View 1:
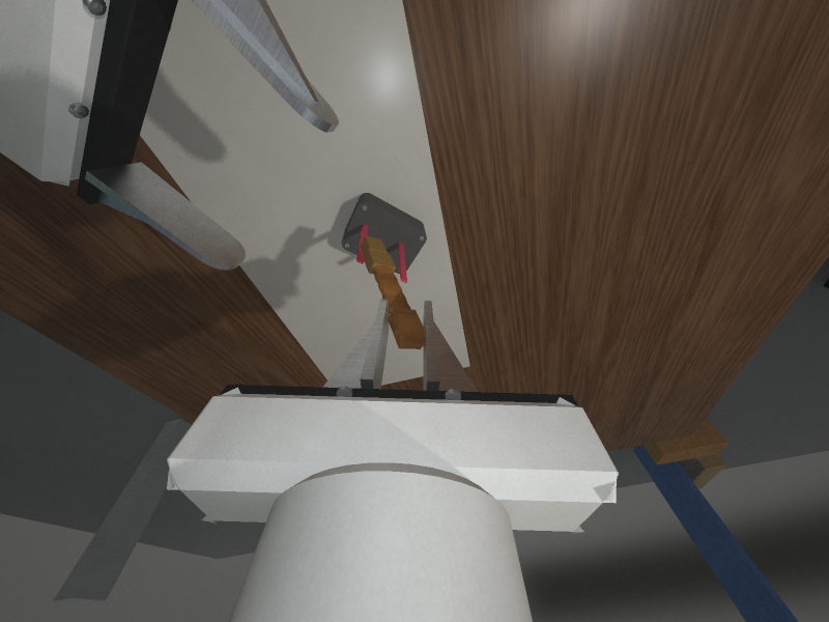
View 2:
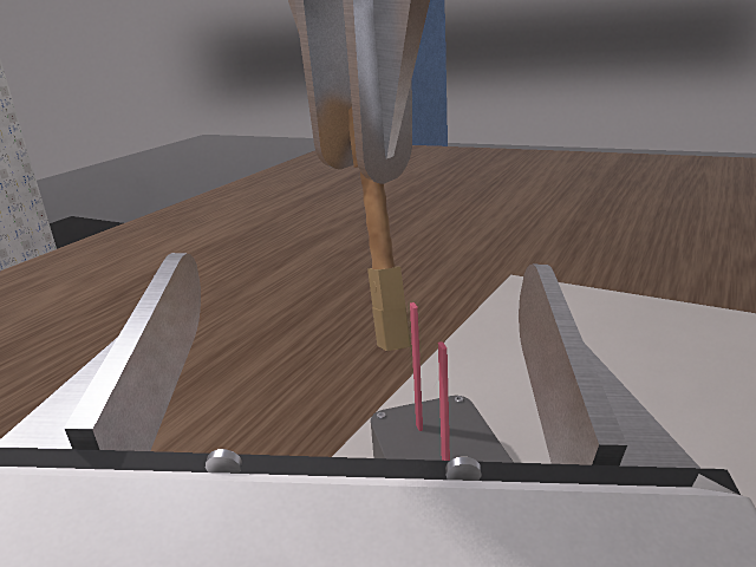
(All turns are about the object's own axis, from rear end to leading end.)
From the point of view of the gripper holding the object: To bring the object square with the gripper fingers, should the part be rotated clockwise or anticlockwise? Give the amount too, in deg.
Anticlockwise, 29 degrees

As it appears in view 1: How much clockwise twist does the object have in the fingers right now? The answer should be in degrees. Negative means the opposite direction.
29

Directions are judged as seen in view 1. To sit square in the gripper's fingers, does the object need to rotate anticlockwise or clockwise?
Anticlockwise

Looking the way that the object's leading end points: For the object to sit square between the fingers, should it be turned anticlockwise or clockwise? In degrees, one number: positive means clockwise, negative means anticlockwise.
-29
